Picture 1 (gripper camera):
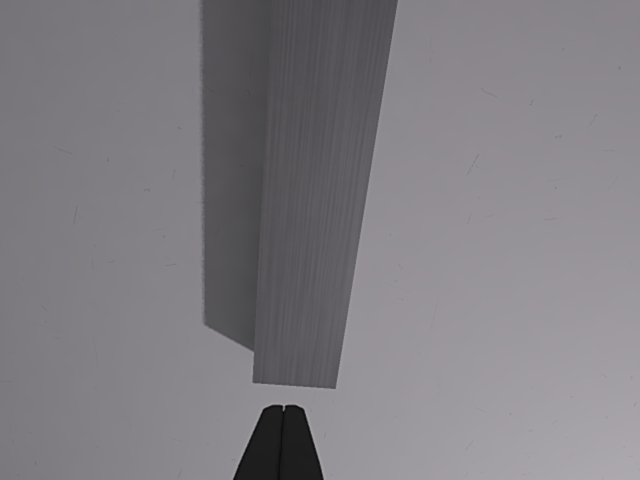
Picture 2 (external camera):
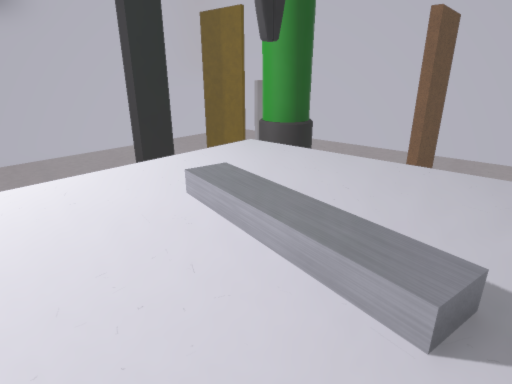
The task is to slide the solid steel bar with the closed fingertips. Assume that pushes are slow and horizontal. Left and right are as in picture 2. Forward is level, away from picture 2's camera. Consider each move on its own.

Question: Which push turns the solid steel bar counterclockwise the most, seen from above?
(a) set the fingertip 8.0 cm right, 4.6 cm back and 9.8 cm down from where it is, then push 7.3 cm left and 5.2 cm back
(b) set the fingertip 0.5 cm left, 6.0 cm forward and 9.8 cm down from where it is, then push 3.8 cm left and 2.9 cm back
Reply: (b)

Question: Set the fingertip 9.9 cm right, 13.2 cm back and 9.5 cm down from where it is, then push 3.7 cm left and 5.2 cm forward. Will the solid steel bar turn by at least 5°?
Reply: No

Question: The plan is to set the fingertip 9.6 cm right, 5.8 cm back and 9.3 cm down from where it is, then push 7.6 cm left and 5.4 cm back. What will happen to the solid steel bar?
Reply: It slides, and turns clockwise by about 30° (seen from above).

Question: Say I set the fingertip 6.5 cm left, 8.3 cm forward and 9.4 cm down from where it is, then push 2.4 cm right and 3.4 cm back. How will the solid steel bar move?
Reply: It slides along with almost no turn.

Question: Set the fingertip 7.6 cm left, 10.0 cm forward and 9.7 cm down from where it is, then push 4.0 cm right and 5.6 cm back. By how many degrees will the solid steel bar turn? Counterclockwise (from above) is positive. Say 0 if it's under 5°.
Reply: 0

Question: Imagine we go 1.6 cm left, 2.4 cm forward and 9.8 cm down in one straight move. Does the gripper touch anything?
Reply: Yes.

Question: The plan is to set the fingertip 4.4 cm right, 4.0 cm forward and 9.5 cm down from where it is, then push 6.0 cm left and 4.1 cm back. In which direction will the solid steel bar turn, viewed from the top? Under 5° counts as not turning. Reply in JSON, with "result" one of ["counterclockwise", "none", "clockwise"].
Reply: {"result": "counterclockwise"}

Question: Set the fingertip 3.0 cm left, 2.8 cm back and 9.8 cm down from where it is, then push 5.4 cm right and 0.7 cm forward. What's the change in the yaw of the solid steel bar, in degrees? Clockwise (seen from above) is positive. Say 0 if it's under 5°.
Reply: 0

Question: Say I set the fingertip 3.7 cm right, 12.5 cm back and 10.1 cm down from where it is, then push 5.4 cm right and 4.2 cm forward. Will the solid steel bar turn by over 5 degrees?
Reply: Yes

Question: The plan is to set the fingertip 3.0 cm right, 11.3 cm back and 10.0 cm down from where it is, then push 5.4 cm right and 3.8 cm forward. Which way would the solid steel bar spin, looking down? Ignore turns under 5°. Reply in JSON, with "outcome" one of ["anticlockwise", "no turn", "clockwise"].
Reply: {"outcome": "anticlockwise"}

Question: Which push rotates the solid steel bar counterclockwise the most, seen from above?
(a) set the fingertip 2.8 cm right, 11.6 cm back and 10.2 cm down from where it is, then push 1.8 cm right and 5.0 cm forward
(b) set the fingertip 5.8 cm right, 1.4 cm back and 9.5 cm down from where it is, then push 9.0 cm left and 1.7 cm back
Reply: (a)

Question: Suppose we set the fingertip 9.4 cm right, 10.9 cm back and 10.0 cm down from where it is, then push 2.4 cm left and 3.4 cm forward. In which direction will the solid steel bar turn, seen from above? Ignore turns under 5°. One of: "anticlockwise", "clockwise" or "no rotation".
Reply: no rotation

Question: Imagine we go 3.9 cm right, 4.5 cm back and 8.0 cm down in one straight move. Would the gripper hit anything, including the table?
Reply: No.
